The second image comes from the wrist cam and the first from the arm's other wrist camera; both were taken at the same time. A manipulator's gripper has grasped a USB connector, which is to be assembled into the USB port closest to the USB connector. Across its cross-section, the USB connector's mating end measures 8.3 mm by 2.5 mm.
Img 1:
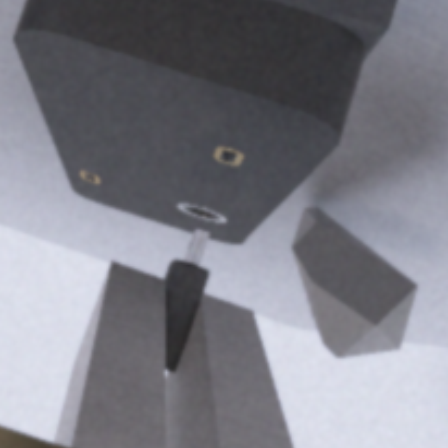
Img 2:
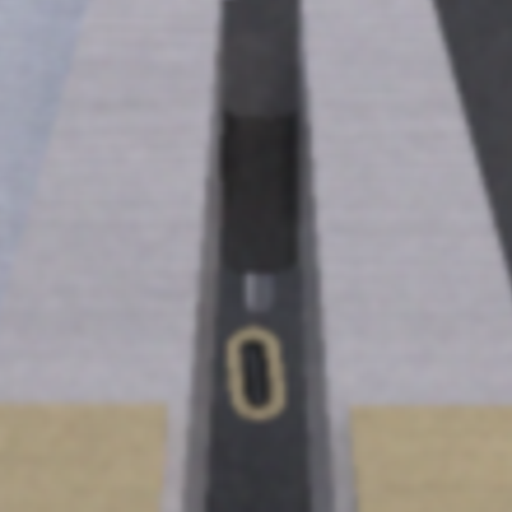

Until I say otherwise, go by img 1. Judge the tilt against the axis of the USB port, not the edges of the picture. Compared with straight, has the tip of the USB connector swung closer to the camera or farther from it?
closer
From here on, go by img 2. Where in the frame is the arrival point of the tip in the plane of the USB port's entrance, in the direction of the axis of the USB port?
(262, 377)
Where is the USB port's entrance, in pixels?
(255, 373)
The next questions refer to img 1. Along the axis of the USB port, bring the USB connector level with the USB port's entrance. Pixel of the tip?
(226, 154)
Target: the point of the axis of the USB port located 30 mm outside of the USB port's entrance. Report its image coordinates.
(183, 300)
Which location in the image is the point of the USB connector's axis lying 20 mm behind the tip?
(168, 328)
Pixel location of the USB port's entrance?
(228, 156)
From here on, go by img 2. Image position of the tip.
(259, 280)
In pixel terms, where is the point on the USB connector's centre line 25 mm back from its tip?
(260, 94)
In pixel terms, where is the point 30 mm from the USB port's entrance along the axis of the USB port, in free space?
(250, 181)
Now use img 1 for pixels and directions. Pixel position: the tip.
(201, 231)
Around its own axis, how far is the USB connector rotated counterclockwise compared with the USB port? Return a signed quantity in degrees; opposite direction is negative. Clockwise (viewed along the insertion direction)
-6
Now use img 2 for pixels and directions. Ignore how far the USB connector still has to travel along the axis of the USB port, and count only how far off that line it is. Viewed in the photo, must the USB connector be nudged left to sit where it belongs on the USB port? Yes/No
Yes
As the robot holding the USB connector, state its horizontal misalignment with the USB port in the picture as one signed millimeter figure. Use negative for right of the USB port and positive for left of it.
-0.7 mm
